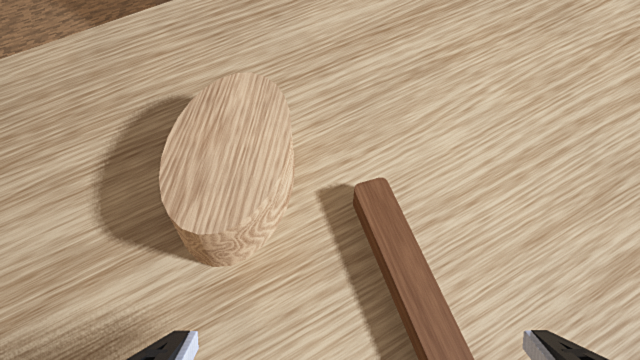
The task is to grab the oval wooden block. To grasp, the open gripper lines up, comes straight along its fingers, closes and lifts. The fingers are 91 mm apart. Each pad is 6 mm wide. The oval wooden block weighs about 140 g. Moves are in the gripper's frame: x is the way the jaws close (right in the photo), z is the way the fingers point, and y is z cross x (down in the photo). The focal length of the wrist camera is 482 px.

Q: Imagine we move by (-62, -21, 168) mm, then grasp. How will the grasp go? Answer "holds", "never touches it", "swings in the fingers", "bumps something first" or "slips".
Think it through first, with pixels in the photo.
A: Open fingertips: (164, 166) and (312, 166)
Their height above the table: 7 mm
Way in: clear.
The fingers overlap it by 48 mm from their tips.
Width at the pads: 69 mm
Once gripped, the pads press on it head-on.
Weight: about 140 g
Center of mass: (233, 164)
The pads can hold that.
Answer: holds
